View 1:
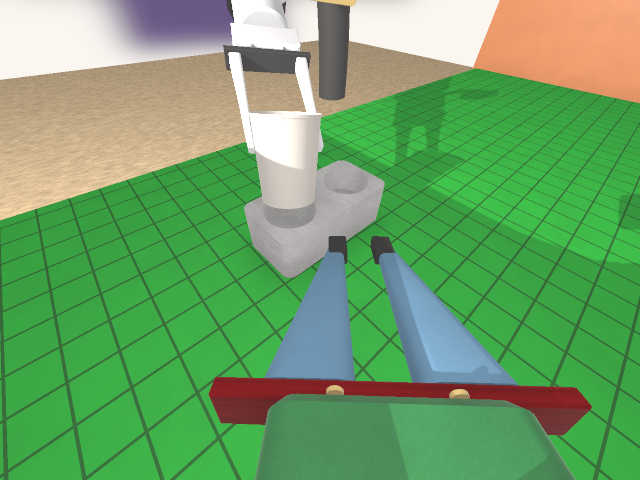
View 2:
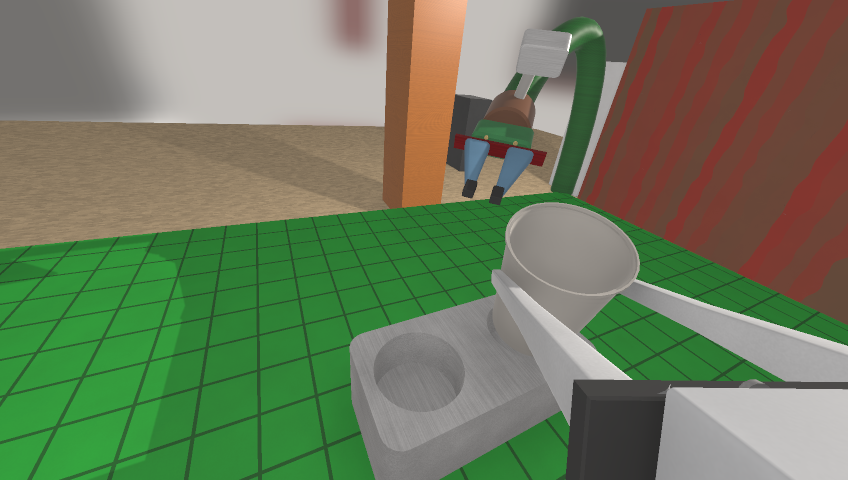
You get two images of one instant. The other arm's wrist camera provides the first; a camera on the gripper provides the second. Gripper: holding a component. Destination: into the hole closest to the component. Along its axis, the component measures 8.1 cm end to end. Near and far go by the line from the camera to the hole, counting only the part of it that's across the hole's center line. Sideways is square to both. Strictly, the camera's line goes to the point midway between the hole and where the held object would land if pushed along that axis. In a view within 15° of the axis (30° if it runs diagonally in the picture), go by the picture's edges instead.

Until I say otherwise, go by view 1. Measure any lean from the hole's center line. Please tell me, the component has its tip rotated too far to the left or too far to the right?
Too far to the left.
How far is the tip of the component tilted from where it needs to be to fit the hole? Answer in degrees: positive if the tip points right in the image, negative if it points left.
-2°
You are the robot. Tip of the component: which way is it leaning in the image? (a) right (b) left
b
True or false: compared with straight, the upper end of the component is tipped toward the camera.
False
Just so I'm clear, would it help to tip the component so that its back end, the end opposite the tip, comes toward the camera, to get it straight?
Yes
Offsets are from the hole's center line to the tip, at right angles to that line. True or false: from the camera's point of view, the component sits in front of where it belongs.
False
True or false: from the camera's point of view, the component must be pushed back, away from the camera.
False
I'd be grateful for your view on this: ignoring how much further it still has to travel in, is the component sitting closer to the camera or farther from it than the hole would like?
farther
